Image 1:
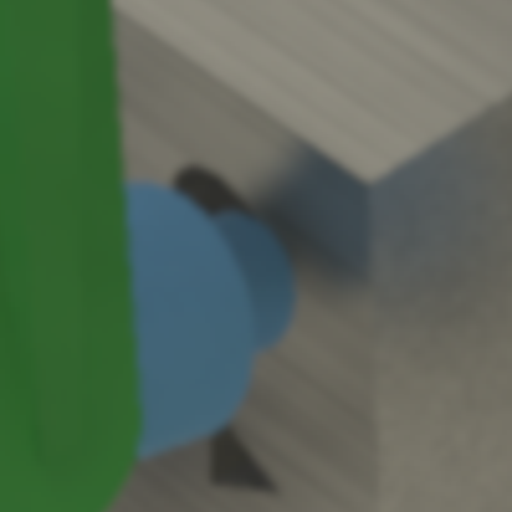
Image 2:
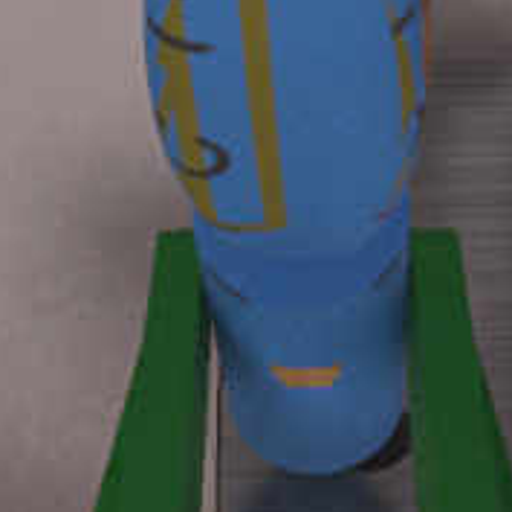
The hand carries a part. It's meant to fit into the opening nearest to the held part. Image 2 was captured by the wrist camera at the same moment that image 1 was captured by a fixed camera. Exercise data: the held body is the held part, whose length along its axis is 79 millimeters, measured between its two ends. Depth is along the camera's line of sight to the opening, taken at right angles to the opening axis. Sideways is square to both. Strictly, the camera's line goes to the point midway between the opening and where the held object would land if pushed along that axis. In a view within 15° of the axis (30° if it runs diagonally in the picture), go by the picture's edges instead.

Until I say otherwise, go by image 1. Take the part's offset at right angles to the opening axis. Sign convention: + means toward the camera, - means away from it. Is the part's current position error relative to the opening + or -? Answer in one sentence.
The error is +.
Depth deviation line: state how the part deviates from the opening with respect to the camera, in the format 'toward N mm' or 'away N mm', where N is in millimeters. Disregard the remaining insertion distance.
toward 3.0 mm
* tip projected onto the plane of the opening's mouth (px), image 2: x=318, y=435
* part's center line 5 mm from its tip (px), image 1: x=188, y=300
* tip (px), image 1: x=246, y=280
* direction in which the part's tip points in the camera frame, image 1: [0.73, -0.16, 0.67]
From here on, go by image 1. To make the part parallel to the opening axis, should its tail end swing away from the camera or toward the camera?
away
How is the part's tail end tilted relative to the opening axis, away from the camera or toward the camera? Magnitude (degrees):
toward, 15°
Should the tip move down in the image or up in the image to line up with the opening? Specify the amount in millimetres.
up, 3.2 mm
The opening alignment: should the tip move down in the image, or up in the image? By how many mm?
up, 3.2 mm
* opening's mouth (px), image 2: x=365, y=432
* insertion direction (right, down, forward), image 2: [0.02, 0.76, 0.65]
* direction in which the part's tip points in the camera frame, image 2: [0.05, 0.52, 0.86]
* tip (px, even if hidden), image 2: x=318, y=421
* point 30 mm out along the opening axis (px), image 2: x=370, y=190
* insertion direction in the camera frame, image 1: [0.77, -0.41, 0.49]
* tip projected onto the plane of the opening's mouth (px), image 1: x=270, y=265
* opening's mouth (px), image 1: x=221, y=232
